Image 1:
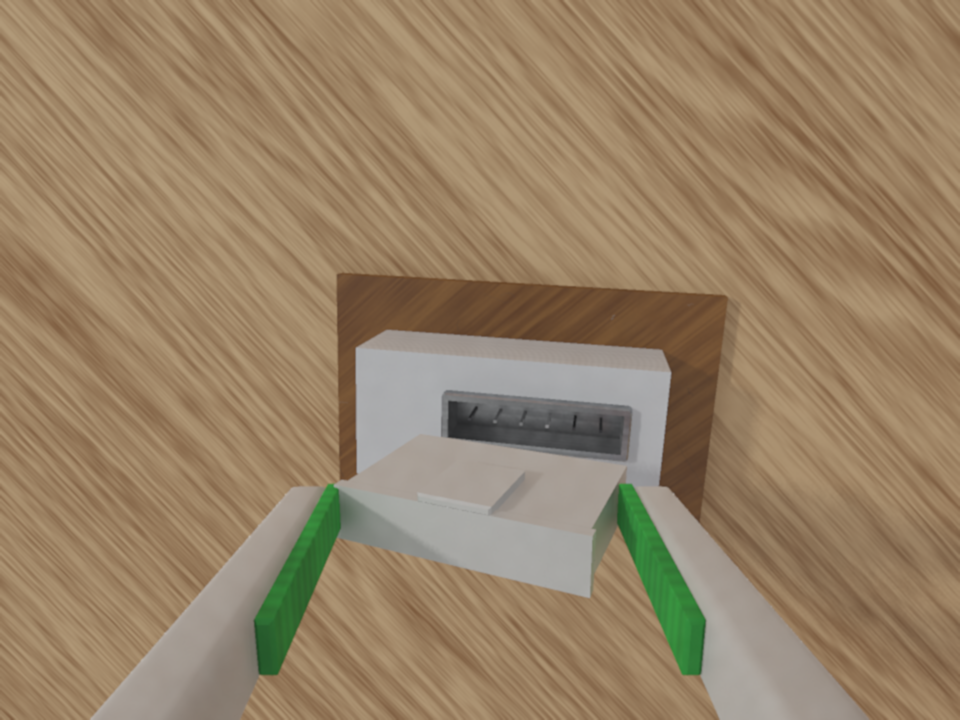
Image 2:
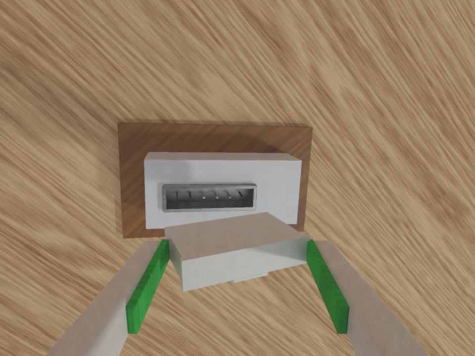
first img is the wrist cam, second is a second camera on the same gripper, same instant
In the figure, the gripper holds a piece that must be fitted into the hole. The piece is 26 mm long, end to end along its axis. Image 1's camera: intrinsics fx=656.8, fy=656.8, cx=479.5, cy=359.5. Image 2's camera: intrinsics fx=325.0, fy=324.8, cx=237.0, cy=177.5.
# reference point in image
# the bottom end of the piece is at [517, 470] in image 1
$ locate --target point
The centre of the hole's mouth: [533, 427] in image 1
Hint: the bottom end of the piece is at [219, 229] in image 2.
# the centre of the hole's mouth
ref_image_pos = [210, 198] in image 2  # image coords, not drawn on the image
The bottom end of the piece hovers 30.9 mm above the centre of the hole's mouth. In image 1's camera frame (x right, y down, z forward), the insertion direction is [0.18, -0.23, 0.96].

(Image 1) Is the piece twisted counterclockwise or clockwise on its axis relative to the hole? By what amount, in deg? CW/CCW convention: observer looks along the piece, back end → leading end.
Counterclockwise, 2°
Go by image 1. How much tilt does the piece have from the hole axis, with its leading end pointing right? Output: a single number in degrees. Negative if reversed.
13
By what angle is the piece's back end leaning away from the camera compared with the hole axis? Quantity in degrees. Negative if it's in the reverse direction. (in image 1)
4
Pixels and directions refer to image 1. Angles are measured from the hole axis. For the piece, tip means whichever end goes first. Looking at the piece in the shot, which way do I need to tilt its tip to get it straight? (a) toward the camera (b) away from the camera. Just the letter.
b
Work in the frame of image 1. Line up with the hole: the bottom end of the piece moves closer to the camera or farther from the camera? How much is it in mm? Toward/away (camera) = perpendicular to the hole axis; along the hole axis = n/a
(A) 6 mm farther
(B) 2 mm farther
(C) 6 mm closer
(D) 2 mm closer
B
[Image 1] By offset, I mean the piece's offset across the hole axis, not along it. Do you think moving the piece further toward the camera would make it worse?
Yes
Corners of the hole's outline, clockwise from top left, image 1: [448, 400], [624, 416], [620, 455], [447, 437]
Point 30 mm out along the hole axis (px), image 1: [516, 481]
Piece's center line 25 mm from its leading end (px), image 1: [457, 532]
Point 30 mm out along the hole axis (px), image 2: [219, 222]
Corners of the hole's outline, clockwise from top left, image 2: [165, 189], [254, 188], [253, 207], [166, 209]
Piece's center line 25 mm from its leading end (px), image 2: [248, 259]
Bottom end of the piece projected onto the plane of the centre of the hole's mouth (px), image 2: [210, 203]
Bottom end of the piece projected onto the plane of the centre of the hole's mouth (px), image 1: [534, 417]
